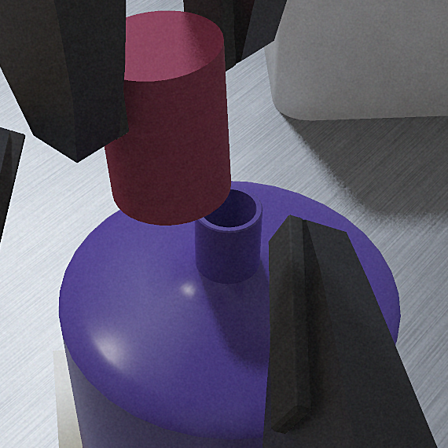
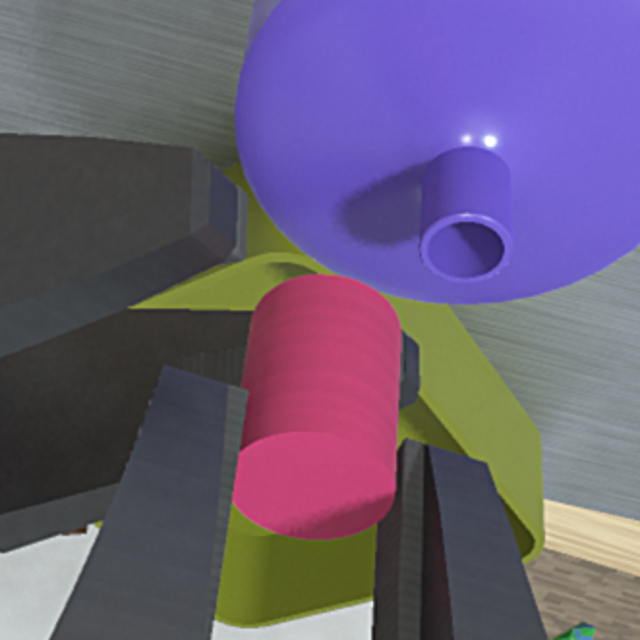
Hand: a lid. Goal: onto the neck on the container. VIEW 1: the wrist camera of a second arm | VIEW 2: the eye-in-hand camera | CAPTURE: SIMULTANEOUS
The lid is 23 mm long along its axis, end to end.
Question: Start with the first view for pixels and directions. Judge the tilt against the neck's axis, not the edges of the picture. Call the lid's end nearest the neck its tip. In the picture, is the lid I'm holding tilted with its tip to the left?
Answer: No

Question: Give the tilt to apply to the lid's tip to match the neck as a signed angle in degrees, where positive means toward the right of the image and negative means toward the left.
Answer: -3.2°

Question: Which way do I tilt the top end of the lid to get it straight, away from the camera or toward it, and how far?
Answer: Toward the camera, 2.1 degrees

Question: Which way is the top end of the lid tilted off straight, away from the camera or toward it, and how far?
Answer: Away from the camera, 2.1 degrees

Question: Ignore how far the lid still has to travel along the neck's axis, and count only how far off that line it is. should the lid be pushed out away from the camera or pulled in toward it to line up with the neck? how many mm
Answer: pushed out away from the camera, 13.2 mm

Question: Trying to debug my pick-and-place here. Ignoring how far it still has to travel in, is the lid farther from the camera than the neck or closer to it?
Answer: Closer
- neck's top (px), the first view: [228, 207]
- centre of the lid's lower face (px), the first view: [171, 186]
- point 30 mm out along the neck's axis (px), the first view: [231, 51]
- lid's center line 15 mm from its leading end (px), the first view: [161, 98]
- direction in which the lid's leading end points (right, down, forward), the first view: [0.11, 0.74, 0.66]
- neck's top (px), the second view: [465, 250]
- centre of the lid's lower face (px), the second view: [325, 330]
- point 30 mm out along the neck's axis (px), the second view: [462, 446]
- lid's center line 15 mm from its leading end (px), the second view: [316, 429]
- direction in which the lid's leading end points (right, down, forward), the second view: [0.08, -0.76, 0.64]
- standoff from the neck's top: 16.4 mm
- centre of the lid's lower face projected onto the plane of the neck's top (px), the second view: [336, 229]
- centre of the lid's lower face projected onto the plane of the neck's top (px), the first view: [174, 266]

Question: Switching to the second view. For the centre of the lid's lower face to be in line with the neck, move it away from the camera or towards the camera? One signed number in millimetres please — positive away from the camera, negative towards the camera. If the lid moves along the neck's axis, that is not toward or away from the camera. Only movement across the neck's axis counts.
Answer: 2.4

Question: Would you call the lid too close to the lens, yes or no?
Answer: Yes
